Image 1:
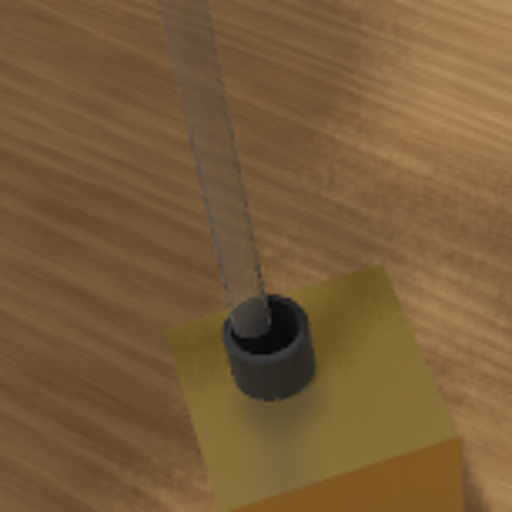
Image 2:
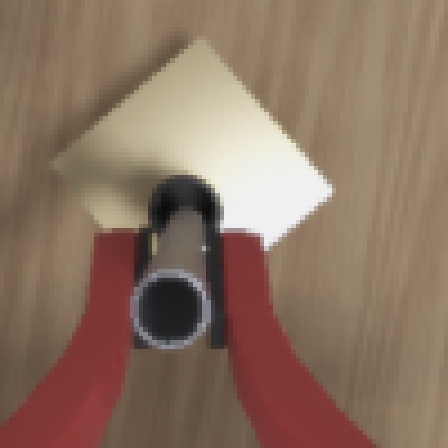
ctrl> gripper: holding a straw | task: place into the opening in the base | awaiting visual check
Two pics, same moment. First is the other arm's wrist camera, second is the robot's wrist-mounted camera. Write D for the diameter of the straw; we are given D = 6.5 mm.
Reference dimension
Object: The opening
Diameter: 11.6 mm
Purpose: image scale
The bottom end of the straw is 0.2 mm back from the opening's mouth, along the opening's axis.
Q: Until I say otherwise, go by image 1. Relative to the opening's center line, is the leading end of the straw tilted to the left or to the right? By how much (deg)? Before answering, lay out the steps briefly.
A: Leading end at [251, 323]
50 mm back along its center line: [203, 100]
If it were straight, that would be at [201, 104]
The difference has a component of 3.3 px to the right
At about 7.19 px/mm, that's 3.3 / 7.19 = 0.5 mm
Its tail end leans asin(0.5 / 50) = 1° that way, so its leading end points to the left
=> left, 1°
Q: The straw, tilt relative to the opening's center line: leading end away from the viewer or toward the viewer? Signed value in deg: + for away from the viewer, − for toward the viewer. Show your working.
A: If it were straight, the straw would be seen about 39° from end-on
It's seen about 40° from end-on
Its tail end leans 40 - 39 = 1° away from the viewer, so its leading end points toward the viewer
=> -1
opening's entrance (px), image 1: [265, 327]
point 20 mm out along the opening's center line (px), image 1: [248, 248]
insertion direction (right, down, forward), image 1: [0.07, 0.63, 0.77]
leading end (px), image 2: [186, 225]
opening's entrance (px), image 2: [185, 212]
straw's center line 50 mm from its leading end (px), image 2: [182, 244]
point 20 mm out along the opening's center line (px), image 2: [186, 217]
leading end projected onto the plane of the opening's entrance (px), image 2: [186, 225]
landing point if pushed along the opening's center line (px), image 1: [251, 323]
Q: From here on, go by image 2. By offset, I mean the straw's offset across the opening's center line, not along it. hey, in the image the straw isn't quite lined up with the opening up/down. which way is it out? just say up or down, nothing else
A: down
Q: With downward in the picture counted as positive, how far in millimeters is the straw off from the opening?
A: +2.4 mm
